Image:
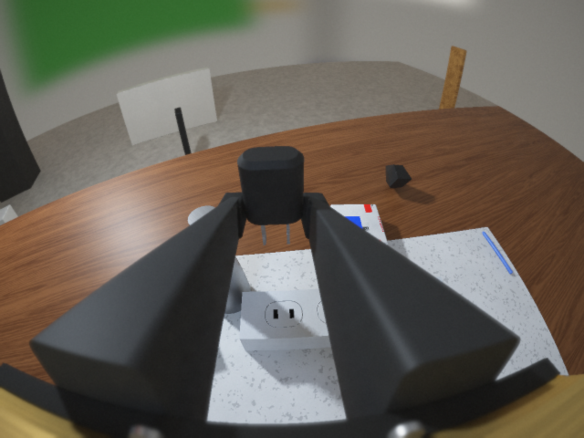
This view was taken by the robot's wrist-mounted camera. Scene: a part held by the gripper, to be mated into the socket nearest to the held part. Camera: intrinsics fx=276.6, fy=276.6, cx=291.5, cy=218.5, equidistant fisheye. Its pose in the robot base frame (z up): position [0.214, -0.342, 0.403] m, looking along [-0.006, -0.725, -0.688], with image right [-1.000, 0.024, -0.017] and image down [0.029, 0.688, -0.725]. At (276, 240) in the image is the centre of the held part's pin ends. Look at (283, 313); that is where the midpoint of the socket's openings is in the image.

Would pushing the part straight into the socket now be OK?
Yes. It's lined up and straight, so push it straight in.

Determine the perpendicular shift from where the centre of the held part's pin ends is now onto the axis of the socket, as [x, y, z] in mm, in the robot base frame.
[-0.4, -0.3, 0.0]

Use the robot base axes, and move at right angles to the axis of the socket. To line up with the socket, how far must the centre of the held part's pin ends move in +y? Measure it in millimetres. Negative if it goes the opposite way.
-0.3

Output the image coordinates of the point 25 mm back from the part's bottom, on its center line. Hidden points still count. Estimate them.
(273, 205)

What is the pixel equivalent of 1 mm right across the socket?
1.3

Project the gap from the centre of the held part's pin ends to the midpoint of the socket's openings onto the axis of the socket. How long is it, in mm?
87.0 mm

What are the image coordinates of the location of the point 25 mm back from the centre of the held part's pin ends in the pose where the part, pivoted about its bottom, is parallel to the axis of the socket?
(273, 205)

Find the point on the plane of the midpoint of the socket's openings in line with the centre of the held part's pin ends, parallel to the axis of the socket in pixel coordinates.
(283, 314)

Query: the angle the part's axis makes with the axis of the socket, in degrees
0.3

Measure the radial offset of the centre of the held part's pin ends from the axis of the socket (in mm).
0.5
